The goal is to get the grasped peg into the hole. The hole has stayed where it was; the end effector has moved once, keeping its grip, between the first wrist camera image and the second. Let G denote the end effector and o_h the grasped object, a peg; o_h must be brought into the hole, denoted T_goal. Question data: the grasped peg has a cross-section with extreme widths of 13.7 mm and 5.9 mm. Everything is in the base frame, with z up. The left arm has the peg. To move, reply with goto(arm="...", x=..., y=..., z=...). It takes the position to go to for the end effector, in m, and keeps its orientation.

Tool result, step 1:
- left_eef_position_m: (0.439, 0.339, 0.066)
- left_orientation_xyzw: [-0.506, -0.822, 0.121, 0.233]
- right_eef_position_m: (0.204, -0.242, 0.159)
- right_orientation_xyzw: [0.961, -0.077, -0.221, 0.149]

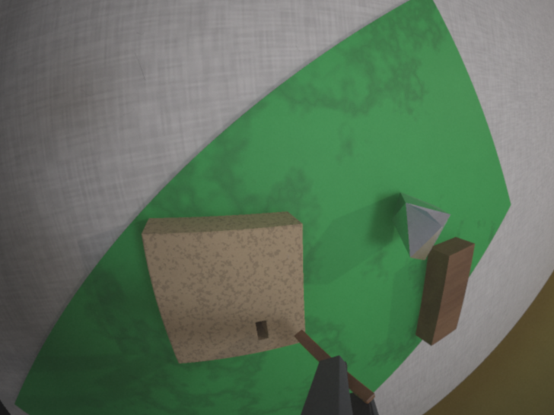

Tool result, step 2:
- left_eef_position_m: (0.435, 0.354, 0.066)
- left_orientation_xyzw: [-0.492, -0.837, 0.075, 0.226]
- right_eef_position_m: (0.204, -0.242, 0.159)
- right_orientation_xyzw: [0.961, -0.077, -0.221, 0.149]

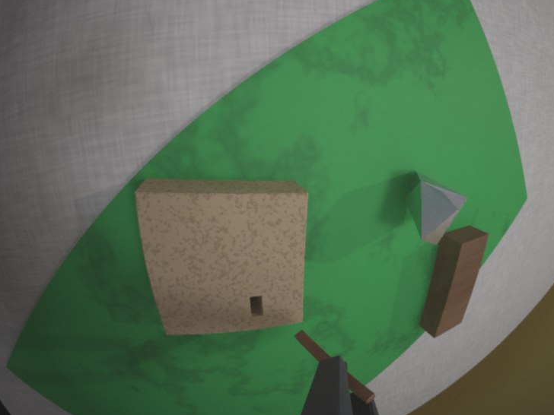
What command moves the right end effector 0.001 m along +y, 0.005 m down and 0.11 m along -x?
goto(arm="right", x=0.094, y=-0.241, z=0.154)
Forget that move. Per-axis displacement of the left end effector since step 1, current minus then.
(-0.004, 0.015, 0.000)
